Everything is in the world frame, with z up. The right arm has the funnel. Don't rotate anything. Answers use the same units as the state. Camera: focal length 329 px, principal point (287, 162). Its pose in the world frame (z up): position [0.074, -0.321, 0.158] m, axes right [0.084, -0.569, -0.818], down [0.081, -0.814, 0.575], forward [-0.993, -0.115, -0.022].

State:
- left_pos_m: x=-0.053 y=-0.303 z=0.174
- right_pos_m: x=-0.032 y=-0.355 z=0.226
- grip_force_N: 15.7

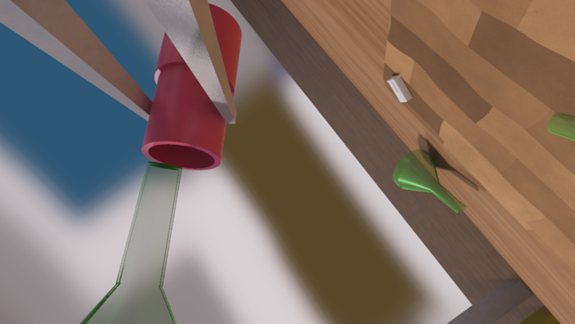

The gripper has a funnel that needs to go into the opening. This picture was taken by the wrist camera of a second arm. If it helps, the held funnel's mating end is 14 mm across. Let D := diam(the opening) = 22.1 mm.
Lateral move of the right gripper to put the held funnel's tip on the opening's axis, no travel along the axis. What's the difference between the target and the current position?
x=0.000 y=-0.003 z=-0.004
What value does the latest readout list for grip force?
15.7 N
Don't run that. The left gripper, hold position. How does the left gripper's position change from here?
x=0.000 y=0.000 z=0.000
